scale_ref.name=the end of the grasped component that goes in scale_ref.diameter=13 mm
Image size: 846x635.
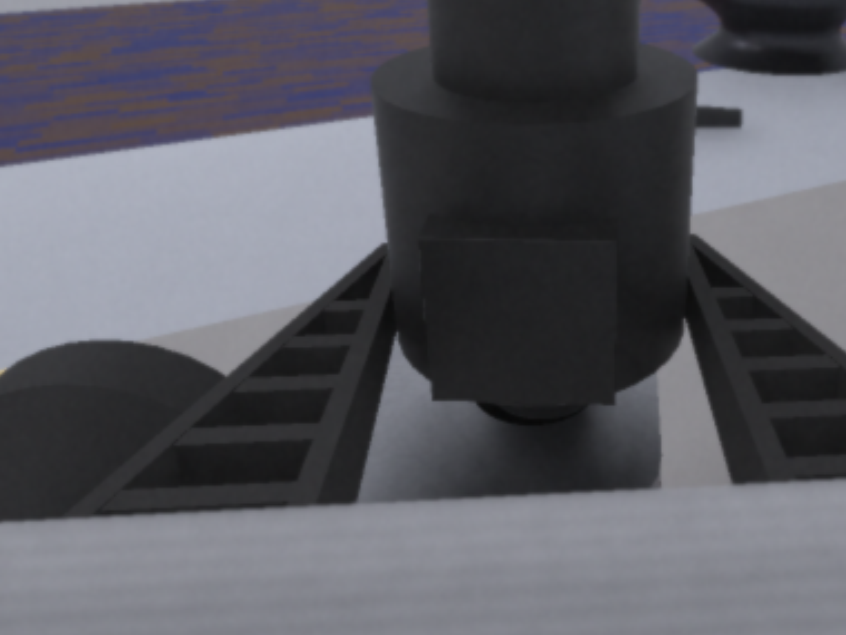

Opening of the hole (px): (534, 383)
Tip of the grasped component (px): (544, 383)
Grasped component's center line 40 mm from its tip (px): (535, 35)
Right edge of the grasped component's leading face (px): (598, 380)
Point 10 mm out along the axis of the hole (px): (532, 309)
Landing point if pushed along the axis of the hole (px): (544, 394)
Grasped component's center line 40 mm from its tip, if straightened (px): (535, 35)

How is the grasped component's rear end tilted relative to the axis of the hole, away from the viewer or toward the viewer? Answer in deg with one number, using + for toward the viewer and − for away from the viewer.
0

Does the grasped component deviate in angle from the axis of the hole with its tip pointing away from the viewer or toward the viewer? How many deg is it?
0°

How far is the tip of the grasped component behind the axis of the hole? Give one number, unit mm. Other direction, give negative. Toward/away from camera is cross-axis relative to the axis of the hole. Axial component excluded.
-2.2

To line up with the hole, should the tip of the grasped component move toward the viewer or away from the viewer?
Away
